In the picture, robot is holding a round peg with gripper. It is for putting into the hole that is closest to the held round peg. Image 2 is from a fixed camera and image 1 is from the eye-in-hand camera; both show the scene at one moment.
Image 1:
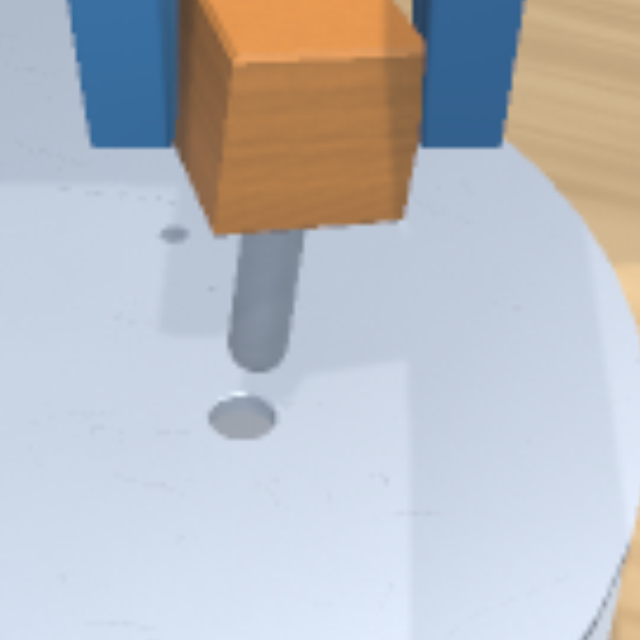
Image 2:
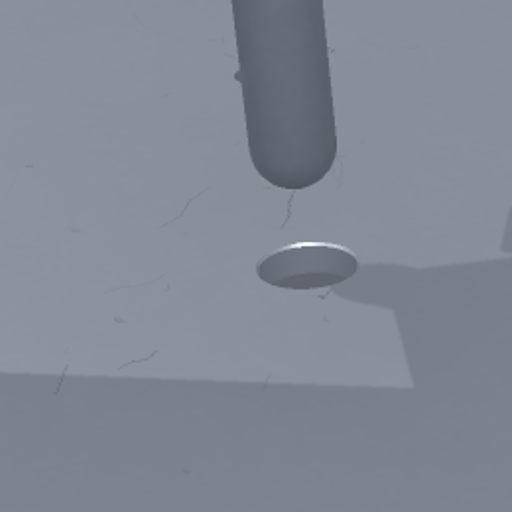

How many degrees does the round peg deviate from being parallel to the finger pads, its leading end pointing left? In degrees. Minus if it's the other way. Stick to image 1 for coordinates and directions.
6.9
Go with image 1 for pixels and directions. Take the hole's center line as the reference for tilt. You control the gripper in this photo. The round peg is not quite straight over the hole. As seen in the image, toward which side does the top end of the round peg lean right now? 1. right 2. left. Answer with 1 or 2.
1
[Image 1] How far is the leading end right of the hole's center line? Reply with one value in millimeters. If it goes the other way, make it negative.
1.0
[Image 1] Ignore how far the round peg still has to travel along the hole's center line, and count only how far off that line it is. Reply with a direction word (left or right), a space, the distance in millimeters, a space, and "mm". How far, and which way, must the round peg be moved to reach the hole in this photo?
left 1.0 mm
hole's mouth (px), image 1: (242, 416)
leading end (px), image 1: (254, 365)
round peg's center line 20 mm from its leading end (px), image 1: (281, 172)
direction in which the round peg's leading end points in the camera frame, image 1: [-0.12, 0.84, 0.52]
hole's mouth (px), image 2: (307, 265)
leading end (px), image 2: (296, 182)
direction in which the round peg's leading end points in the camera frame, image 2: [0.07, 0.78, 0.63]
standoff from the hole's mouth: 6.0 mm
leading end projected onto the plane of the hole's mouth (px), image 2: (304, 273)
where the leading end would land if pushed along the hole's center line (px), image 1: (254, 417)
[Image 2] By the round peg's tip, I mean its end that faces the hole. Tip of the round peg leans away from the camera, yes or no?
Yes
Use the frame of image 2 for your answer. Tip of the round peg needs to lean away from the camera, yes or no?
No
